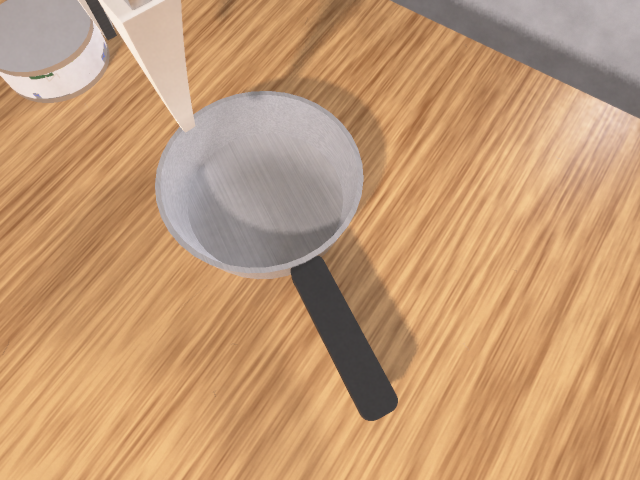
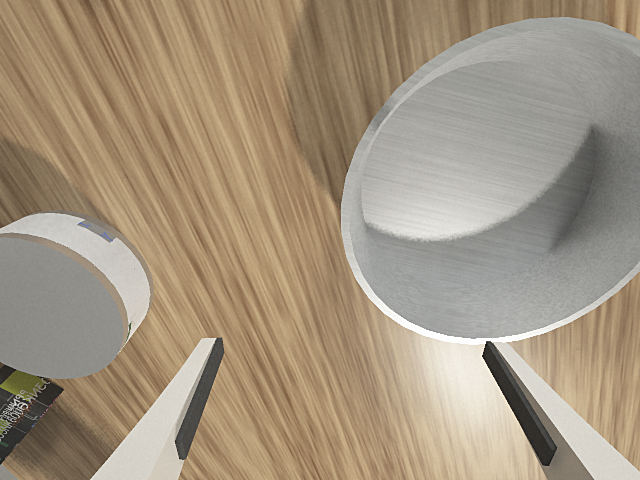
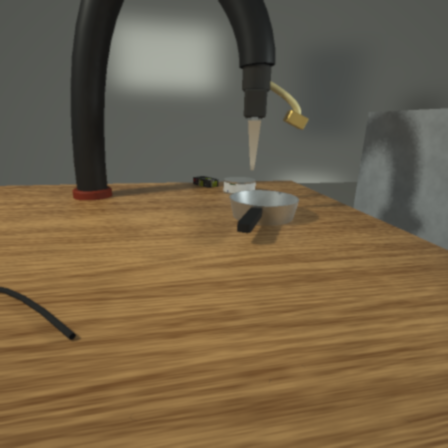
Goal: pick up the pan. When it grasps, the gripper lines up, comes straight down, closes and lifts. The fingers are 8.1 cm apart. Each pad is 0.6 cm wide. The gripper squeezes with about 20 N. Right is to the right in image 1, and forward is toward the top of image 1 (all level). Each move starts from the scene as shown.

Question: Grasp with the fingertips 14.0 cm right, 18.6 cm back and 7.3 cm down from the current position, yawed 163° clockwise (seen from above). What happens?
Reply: A finger catches its edge, and pushes it aside.

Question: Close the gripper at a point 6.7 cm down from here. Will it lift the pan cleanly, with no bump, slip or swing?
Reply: No.
